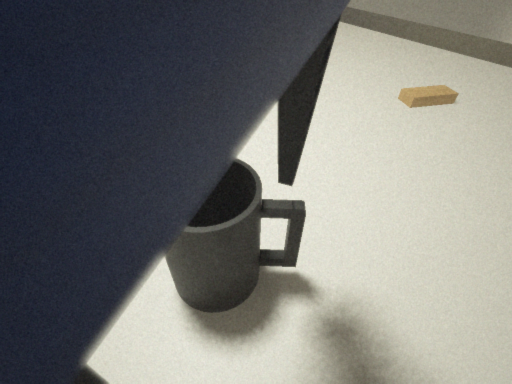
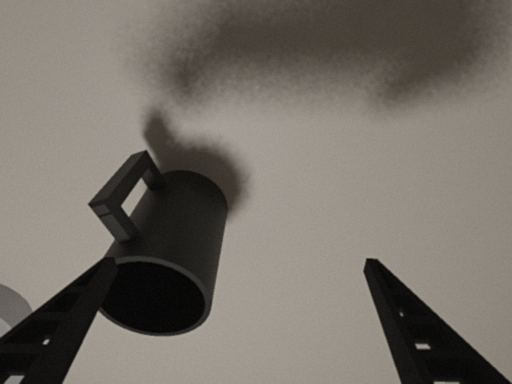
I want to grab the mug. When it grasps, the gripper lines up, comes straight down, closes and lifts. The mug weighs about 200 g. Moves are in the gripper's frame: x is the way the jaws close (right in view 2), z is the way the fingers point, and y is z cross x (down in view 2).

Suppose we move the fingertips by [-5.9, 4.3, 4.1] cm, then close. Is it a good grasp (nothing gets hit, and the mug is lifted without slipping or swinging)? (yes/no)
yes

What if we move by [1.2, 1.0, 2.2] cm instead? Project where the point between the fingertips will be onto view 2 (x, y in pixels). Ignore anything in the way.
[267, 246]

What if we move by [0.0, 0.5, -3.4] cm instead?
[232, 351]

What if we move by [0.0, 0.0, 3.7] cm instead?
[243, 212]

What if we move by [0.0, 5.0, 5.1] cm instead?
[247, 262]

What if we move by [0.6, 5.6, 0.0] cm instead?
[255, 341]

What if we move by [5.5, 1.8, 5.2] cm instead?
[337, 221]

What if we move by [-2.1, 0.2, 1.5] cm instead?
[196, 243]

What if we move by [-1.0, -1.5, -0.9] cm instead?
[209, 252]
